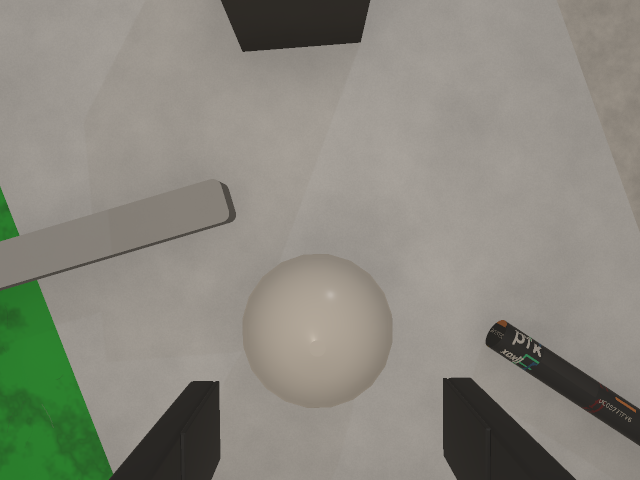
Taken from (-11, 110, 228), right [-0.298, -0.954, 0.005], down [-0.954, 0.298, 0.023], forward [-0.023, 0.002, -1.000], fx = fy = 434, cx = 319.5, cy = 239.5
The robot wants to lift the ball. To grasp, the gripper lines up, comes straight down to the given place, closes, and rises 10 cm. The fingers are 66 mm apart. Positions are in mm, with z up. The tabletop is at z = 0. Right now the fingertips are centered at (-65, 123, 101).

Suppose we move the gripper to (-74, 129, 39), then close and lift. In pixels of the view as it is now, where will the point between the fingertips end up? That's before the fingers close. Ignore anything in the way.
(319, 381)

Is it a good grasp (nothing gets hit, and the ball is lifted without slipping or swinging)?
Yes

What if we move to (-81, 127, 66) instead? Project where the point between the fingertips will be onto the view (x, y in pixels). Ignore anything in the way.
(329, 421)

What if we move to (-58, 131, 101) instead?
(297, 402)

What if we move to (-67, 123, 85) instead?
(332, 404)

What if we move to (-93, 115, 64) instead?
(368, 438)
